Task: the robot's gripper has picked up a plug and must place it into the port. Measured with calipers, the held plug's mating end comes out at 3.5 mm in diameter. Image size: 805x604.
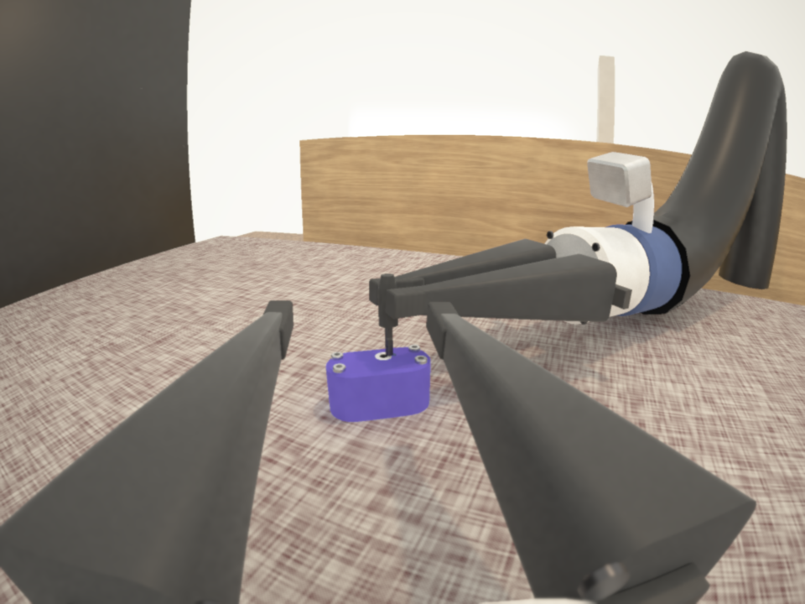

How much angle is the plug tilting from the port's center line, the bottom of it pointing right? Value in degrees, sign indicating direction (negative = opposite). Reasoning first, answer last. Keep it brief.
Bottom at (389, 355)
30 mm back along its center line: (387, 287)
If it were straight, that would be at (388, 289)
The difference has a component of 0.6 px left
At about 2.45 px/mm, that's 0.6 / 2.45 = 0.2 mm
Its rear end leans asin(0.2 / 30) = 0° that way
Answer: 0
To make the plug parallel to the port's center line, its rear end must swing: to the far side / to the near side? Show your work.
If it were straight, the plug would be seen about 63° from end-on
It's seen about 66° from end-on
Its rear end leans 66 - 63 = 3° to the far side, so its bottom points to the near side
Answer: near side
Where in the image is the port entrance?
(383, 356)
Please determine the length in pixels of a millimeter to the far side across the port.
1.1
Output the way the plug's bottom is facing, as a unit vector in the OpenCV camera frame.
[0.01, 0.96, 0.28]
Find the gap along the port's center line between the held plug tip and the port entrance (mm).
1.0
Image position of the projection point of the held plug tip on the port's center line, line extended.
(383, 354)
